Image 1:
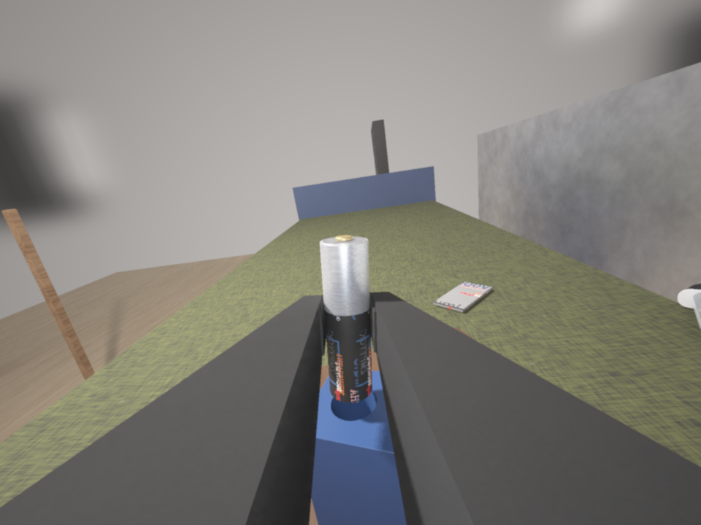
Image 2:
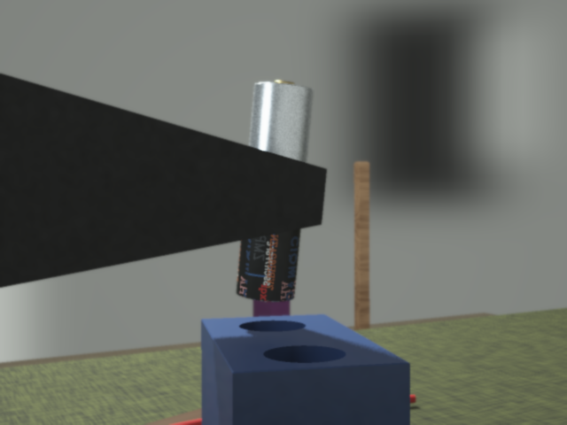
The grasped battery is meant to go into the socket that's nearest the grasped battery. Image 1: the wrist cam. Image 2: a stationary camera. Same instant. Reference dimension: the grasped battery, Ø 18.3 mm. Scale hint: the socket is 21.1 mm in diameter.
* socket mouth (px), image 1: (353, 401)
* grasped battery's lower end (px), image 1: (351, 388)
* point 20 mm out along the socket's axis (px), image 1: (347, 364)
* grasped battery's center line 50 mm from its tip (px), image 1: (345, 277)
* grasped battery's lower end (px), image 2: (265, 295)
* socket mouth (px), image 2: (272, 325)
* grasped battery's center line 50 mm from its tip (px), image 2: (279, 135)
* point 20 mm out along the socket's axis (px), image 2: (272, 262)
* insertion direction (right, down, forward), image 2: [0.00, 1.00, 0.01]
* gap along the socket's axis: 10 mm
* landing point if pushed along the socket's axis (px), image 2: (265, 326)
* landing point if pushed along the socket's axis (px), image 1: (354, 406)
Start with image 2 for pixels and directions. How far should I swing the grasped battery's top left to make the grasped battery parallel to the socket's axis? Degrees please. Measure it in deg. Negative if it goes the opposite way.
+5
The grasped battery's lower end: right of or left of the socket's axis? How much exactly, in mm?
left, 2 mm
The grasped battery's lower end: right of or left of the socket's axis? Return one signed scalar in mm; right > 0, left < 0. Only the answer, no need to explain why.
-2
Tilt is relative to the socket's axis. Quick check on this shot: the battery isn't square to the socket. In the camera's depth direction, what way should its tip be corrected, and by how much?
Toward the camera, 4°
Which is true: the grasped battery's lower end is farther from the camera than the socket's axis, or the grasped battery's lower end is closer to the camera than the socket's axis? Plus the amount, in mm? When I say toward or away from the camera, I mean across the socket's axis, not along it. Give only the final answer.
closer, 2 mm
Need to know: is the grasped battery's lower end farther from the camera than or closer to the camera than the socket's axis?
closer
